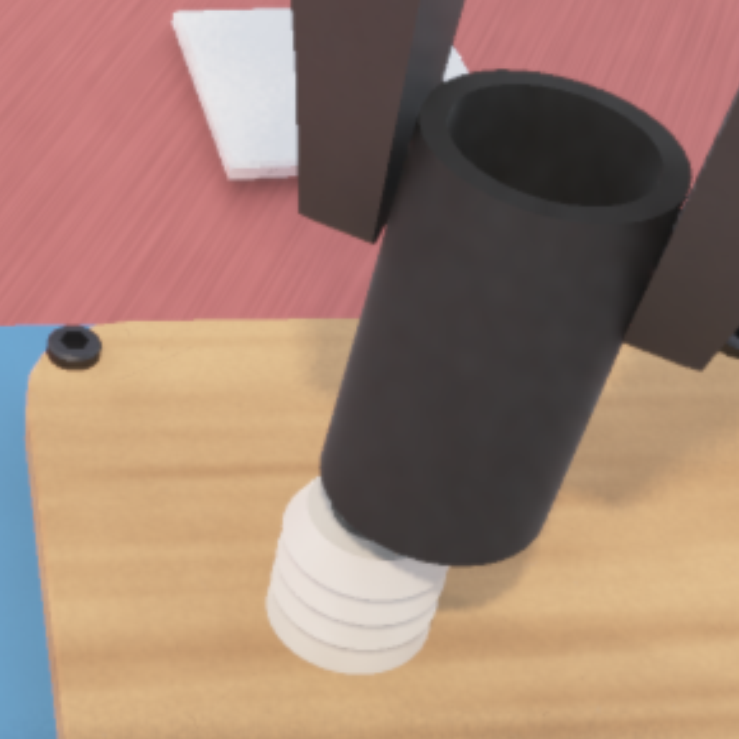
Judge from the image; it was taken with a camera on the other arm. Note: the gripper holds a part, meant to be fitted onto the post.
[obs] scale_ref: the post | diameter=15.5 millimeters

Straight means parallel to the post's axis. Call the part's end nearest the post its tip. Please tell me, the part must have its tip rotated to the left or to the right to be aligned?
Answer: To the right.

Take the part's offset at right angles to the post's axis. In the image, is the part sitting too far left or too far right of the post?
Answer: Right

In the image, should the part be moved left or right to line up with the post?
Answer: Left

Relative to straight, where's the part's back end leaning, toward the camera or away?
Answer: It's leaning away from the camera.

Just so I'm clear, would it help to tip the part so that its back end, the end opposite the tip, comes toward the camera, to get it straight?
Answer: Yes

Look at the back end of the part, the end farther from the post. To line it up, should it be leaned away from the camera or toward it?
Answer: Toward it
